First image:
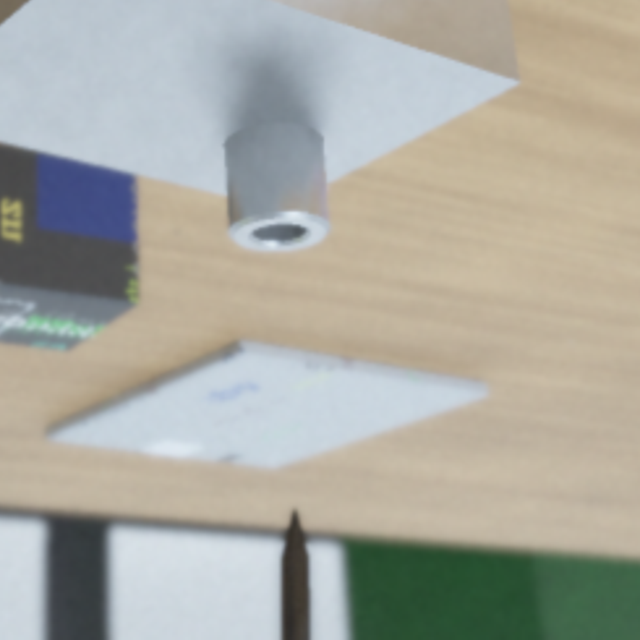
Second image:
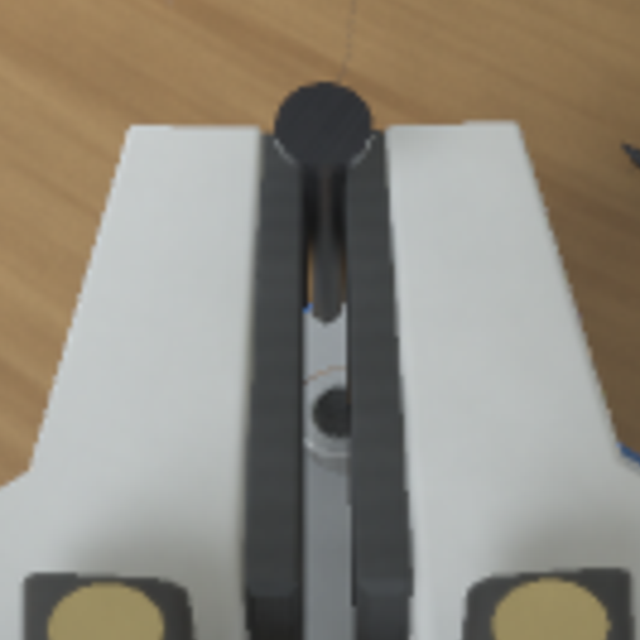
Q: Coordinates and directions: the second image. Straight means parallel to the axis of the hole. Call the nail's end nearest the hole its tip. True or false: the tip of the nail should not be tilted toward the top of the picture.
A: False
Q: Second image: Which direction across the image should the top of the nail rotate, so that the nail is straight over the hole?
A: Left
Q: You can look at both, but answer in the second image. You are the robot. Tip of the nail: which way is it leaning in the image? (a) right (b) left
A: b
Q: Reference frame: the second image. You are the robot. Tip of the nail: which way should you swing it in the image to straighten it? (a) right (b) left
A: a
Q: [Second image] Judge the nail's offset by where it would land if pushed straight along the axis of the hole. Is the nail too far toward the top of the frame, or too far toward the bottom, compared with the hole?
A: Too far toward the top
